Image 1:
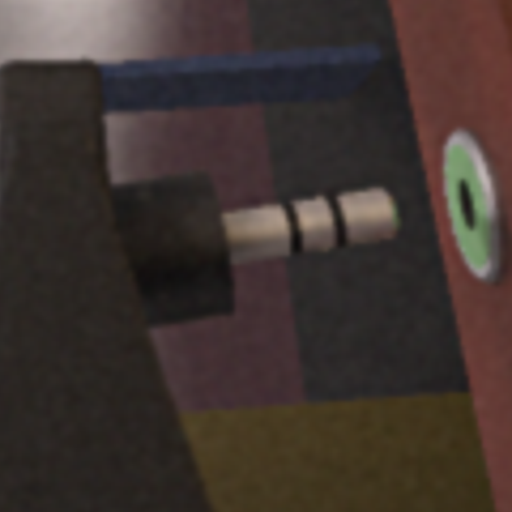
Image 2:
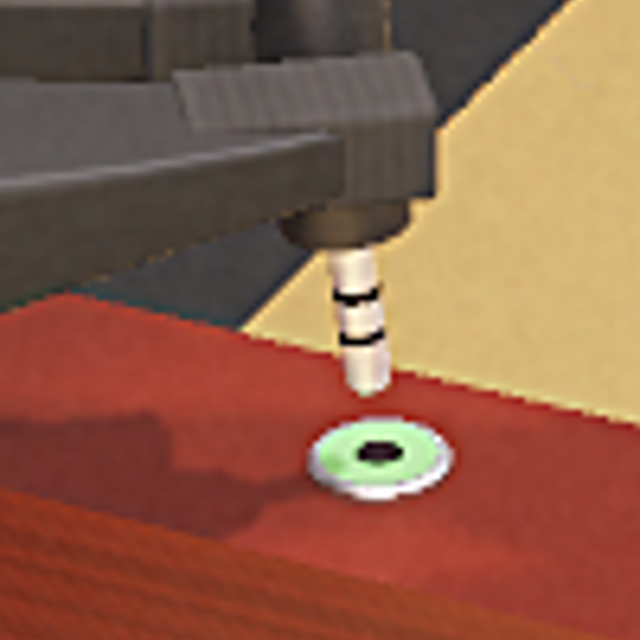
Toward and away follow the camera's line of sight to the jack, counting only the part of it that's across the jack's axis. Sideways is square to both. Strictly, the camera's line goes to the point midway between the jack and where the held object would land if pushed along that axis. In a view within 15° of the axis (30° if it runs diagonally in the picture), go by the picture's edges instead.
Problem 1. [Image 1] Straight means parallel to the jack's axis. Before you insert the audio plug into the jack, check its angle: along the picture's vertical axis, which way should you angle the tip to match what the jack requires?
Down
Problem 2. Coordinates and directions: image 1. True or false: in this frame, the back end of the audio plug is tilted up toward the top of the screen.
False
